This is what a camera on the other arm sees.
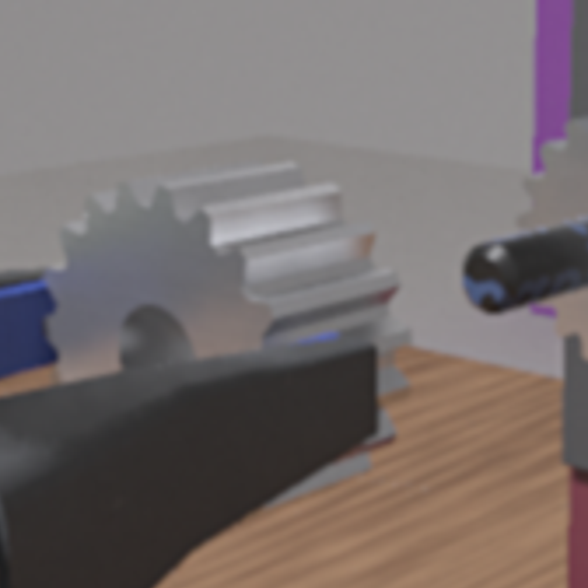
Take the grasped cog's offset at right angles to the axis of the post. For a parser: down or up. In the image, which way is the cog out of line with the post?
up
